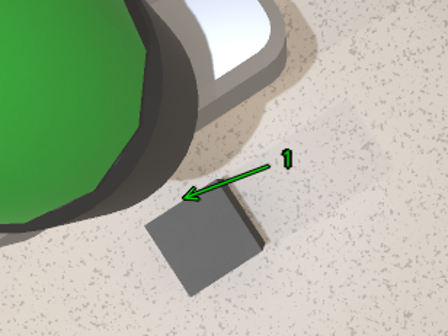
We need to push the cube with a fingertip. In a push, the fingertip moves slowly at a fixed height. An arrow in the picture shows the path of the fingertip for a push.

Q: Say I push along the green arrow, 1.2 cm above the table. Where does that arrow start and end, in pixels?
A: From (268, 166) to (185, 197)

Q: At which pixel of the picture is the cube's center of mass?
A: (207, 234)

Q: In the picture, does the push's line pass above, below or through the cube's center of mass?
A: Above it

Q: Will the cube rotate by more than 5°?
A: Yes.
